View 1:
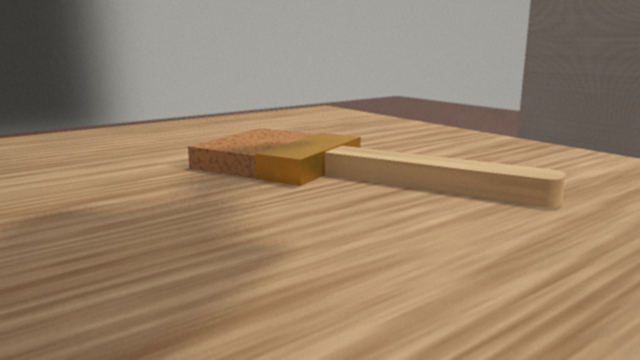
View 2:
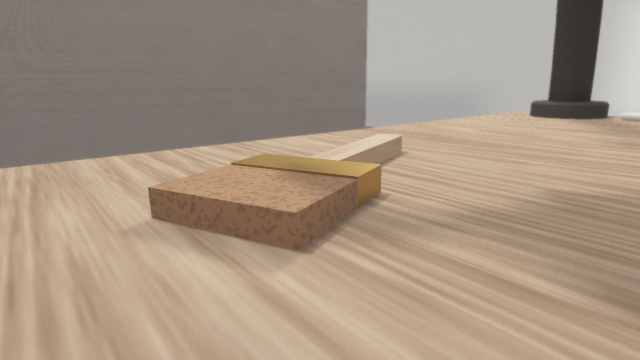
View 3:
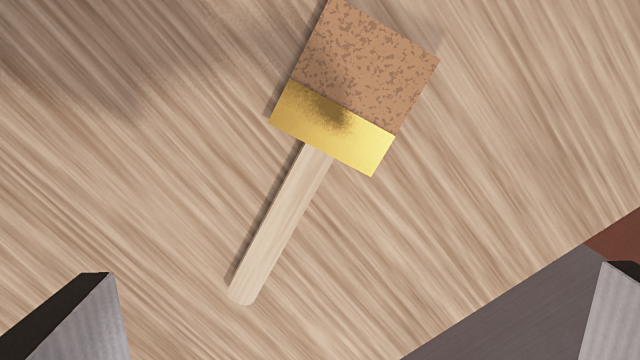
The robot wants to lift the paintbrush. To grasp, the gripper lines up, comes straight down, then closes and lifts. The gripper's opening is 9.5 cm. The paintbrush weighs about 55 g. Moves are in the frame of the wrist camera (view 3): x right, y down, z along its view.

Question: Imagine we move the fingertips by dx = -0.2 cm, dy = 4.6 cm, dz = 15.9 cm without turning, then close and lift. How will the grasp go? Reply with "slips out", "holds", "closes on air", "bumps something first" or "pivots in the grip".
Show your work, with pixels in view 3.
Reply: Open fingertips: (256, 297) and (403, 293)
Their height above the table: 0.6 cm
Way in: a finger hits the paintbrush at (252, 286).
Answer: bumps something first

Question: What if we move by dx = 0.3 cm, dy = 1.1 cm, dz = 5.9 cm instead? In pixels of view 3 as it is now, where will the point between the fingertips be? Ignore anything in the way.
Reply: (350, 287)

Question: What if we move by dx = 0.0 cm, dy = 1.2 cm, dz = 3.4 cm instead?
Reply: (348, 313)

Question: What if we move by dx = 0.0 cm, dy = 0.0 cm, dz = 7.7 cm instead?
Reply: (340, 247)

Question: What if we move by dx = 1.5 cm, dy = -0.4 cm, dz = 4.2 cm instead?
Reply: (391, 254)

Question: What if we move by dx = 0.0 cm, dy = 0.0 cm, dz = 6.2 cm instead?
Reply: (342, 255)

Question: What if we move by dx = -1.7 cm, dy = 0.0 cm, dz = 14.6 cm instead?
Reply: (306, 226)
